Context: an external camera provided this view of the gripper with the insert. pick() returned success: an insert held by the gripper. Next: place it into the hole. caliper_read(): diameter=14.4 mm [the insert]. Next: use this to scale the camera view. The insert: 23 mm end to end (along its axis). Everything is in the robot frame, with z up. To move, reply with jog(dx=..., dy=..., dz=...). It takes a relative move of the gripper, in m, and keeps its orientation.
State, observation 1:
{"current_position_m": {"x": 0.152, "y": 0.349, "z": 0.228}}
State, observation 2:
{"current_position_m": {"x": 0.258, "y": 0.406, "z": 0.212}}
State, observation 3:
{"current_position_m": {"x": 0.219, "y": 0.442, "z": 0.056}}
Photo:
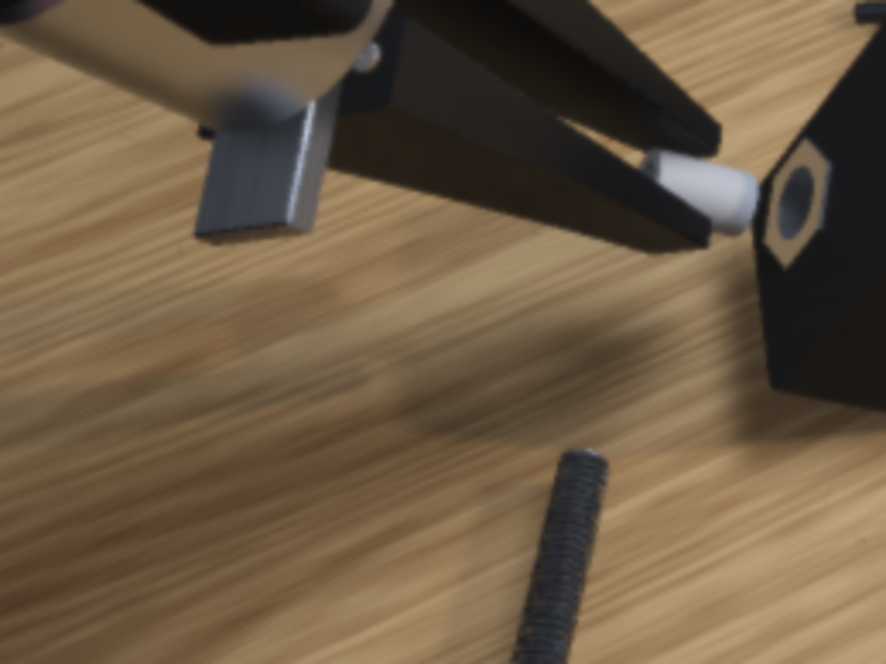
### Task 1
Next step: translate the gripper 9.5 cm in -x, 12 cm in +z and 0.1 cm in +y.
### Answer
jog(dx=-0.095, dy=0.001, dz=0.120)

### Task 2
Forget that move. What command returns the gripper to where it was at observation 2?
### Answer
jog(dx=0.039, dy=-0.036, dz=0.156)
